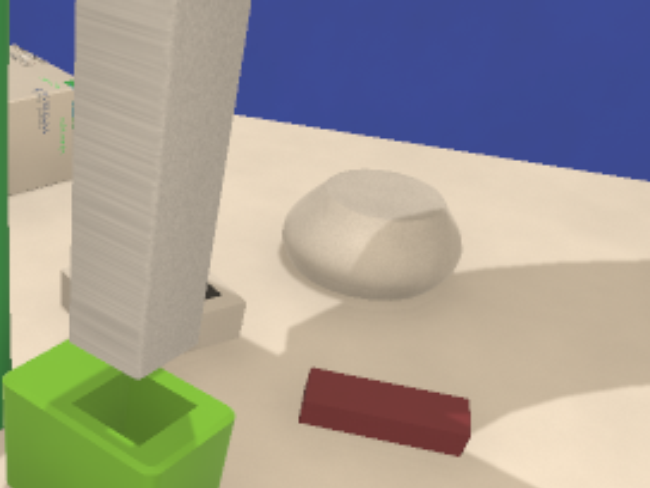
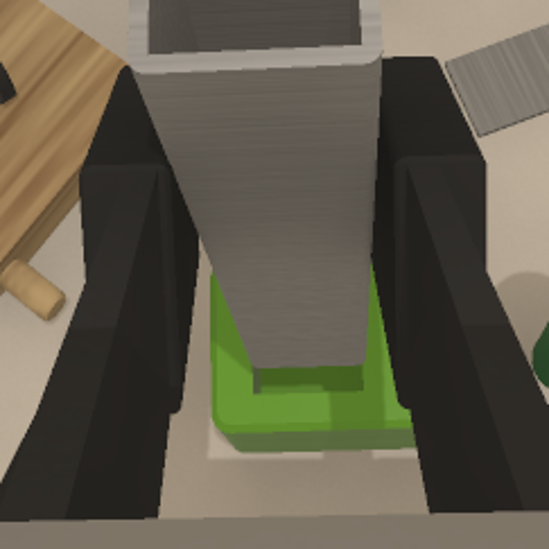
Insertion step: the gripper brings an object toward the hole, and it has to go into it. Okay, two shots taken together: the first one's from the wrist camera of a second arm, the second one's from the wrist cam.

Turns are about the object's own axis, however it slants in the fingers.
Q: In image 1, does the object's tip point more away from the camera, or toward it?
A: away

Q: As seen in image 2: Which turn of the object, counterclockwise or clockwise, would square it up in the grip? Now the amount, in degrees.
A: 0 deg
